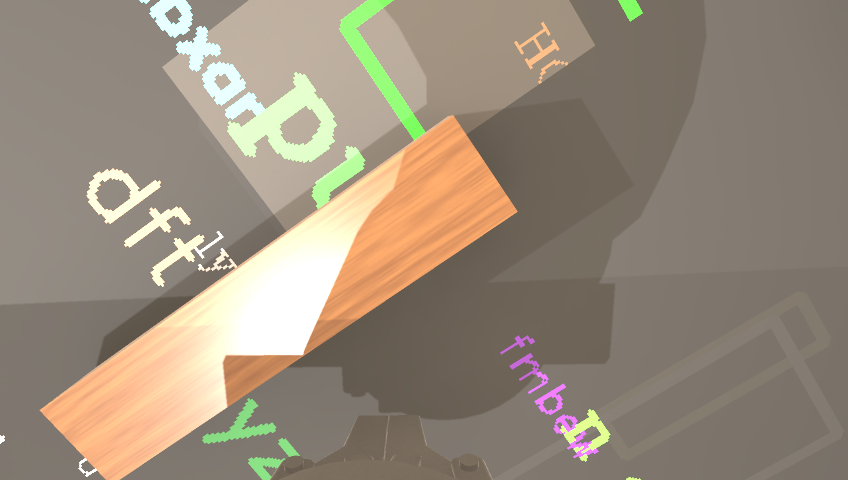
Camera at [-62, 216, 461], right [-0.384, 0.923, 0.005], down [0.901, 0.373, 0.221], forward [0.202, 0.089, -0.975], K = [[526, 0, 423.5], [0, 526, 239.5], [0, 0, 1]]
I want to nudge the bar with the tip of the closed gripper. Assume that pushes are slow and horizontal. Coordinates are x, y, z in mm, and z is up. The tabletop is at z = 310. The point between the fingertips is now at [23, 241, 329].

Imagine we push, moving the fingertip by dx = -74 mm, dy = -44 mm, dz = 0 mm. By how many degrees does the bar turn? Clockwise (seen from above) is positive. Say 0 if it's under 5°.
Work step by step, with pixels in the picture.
The push goes from [389, 445] to [333, 135].
In the picture, it goes mostly up.
The center of mass is at [281, 299]. Projected to the push's height, it's at [274, 307].
The push's line passes right of the center of mass.
Pushing up, right of the center of mass, turns it counterclockwise.
Answer: -37
